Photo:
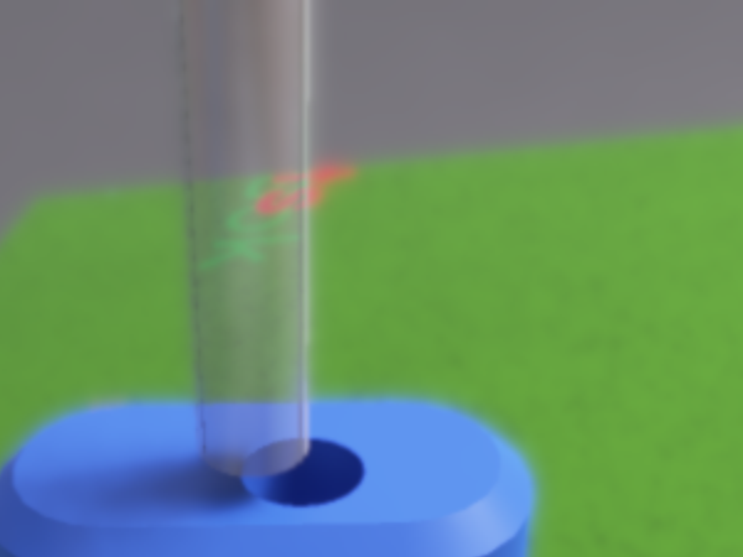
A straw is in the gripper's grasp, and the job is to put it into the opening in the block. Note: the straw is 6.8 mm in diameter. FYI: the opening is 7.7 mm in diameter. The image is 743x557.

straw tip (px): (252, 444)
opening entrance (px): (303, 471)
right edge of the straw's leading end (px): (308, 443)
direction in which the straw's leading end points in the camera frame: [-0.03, 0.76, 0.65]
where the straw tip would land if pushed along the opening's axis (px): (254, 476)
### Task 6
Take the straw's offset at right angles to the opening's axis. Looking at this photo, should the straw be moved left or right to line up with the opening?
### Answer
It should be moved right.
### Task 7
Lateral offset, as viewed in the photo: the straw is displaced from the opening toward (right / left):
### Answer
Left
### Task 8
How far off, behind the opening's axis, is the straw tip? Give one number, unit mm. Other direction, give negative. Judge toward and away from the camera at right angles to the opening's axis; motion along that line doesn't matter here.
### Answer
0
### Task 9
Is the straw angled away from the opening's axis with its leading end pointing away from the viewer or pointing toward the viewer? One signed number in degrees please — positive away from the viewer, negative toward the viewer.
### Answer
2
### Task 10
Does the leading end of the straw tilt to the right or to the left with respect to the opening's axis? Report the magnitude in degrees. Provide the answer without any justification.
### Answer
2 deg left
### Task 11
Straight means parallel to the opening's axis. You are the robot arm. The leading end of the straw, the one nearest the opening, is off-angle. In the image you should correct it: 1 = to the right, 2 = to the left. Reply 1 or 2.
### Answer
1
